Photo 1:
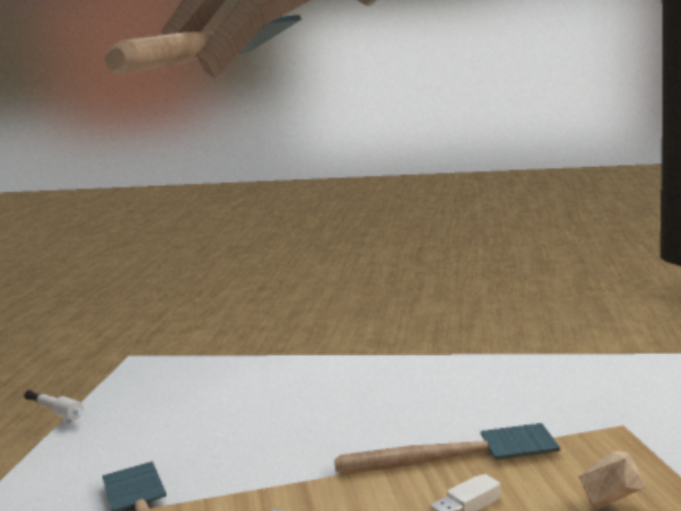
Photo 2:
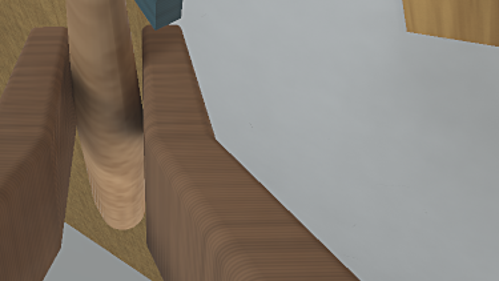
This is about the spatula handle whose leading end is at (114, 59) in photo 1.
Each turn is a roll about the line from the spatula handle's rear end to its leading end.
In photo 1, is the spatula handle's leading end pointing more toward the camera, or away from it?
Toward

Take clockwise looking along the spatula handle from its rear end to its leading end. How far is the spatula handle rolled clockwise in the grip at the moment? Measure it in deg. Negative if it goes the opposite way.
-28.7

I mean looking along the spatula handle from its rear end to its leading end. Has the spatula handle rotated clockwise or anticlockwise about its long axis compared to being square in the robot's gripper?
Anticlockwise

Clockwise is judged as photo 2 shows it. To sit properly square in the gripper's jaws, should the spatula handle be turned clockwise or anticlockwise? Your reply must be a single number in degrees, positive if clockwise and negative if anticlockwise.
+28.7
